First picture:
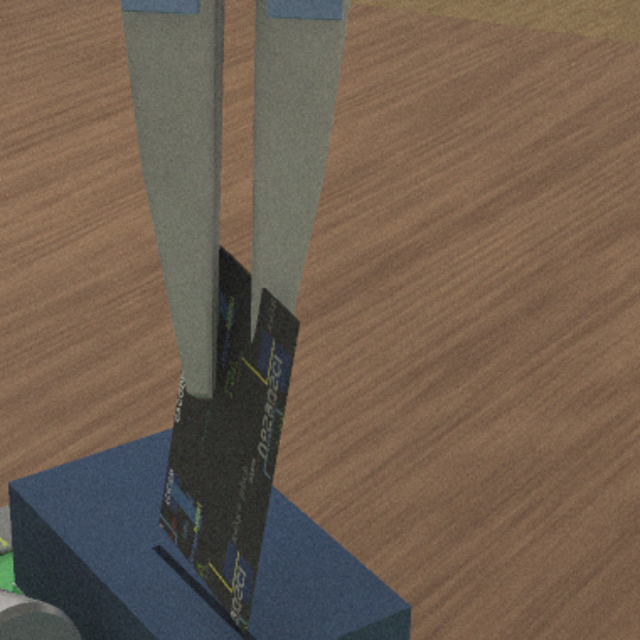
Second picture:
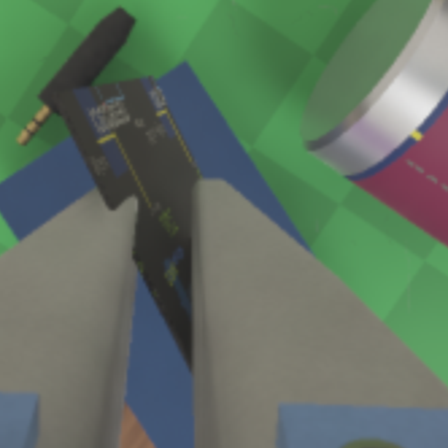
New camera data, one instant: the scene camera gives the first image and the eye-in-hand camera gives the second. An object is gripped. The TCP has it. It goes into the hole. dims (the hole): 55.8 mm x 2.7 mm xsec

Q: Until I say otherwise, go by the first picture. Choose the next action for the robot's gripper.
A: Swing the object's back end 8.4 deg to the left and 4.6 deg toward the viewer, pivoting on its tip. Twist it 7.0 deg anticlockwise, as seen from its back end. Move the object 1.8 mm to the right and 9.3 mm away from the viewer. Then guide it straight in.
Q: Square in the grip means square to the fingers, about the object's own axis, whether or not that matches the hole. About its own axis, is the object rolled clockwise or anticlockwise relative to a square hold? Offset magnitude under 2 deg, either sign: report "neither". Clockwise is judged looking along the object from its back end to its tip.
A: anticlockwise
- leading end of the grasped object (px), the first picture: [200, 576]
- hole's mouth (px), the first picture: [207, 597]
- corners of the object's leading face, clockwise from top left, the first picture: [160, 526], [163, 525], [244, 629], [240, 630]
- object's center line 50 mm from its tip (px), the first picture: [228, 404]
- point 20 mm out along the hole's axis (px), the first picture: [207, 535]
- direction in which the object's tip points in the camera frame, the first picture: [-0.20, 0.92, 0.35]
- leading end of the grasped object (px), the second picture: [200, 176]
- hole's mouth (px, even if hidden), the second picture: [194, 208]
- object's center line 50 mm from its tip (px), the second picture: [172, 215]
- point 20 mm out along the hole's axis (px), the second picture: [196, 217]
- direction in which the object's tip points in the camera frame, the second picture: [0.13, -0.11, 0.99]
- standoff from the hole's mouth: 14.0 mm
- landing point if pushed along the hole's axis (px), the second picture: [199, 172]
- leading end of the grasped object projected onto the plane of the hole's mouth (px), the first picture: [201, 619]
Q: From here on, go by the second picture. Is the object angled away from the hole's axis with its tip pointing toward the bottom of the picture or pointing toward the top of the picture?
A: up
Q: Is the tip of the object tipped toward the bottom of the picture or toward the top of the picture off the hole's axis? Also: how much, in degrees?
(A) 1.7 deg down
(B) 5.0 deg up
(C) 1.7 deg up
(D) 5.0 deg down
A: B
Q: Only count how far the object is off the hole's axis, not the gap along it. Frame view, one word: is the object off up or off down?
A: up
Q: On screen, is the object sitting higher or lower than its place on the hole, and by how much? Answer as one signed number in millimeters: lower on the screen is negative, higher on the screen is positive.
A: +9.4 mm
